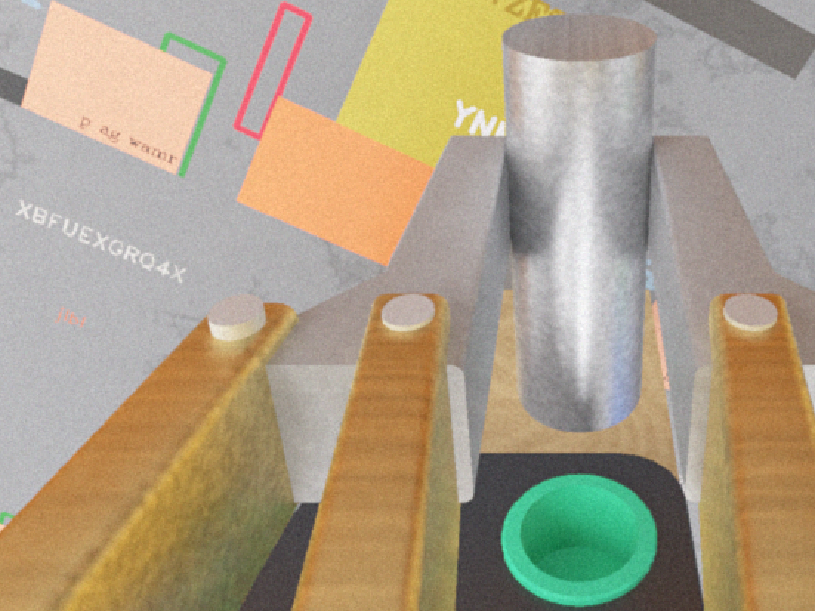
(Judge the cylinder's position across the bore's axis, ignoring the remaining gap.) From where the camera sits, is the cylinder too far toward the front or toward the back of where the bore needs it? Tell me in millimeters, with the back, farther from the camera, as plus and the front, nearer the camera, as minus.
+2 mm

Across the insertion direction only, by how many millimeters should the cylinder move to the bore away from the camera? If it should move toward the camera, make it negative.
-2 mm

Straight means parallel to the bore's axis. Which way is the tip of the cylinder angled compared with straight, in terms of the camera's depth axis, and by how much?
Away from the camera, 5°

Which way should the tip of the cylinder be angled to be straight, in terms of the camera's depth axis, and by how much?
Toward the camera, 5°
